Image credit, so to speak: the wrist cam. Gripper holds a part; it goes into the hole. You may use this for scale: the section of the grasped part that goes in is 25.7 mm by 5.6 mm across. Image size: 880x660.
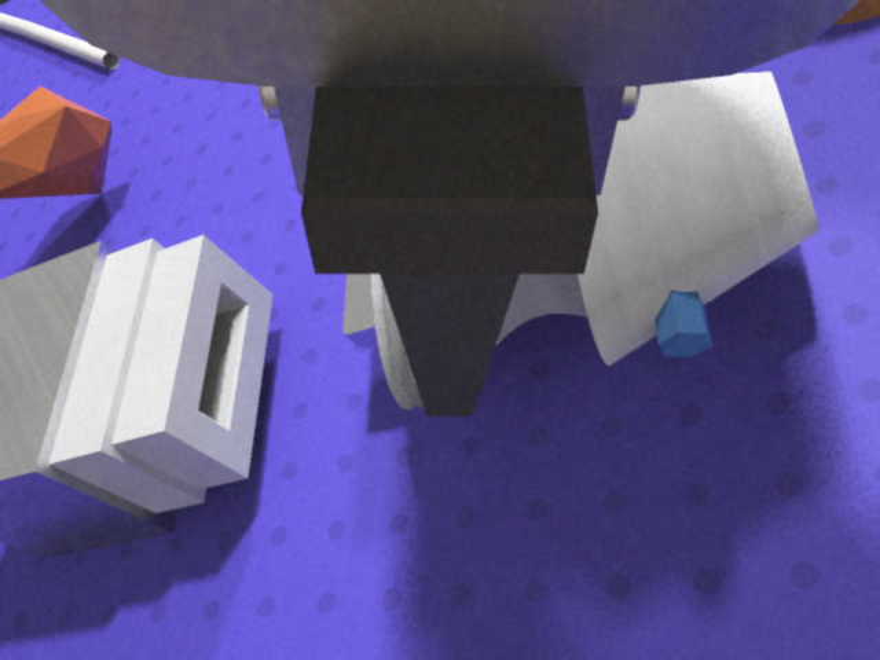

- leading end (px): [353, 284]
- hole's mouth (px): [225, 354]
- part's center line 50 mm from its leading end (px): [610, 204]
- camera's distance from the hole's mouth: 16.9 cm
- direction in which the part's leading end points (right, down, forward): [-0.89, 0.25, 0.37]
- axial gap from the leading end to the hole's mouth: 0.0276 m
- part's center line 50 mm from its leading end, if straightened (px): [610, 204]
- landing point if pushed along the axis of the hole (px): [236, 321]

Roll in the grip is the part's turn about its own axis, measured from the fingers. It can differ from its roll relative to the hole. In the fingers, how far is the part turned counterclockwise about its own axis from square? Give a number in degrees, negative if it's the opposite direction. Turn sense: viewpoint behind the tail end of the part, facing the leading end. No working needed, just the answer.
0

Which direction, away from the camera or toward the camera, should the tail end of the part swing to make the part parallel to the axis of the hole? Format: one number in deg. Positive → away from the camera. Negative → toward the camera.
0

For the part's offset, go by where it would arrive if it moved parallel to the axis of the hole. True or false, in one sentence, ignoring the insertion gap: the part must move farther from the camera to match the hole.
False, it must not move farther from the camera.
